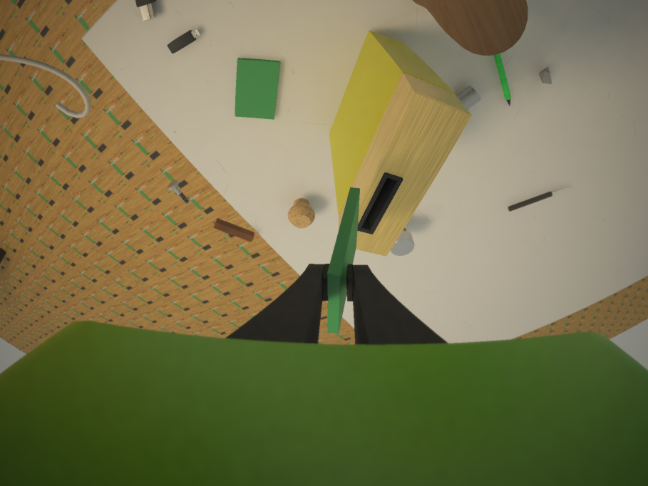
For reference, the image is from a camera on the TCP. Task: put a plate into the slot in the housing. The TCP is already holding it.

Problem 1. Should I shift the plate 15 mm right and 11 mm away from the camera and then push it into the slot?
Not yet. Tilt the plate's tail end 9.4 degrees right and 4.7 degrees away from the camera, pivoting on its tip. Roll it 18.2 degrees clockwise, as seen from its tail end. Then make that move, and slide it straight in.
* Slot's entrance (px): (378, 206)
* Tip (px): (353, 218)
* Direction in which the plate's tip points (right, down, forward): [0.19, -0.65, 0.74]
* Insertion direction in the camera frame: [0.01, -0.70, 0.71]
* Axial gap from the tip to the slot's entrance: 22 mm
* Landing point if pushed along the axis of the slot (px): (352, 194)
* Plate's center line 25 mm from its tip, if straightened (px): (355, 251)
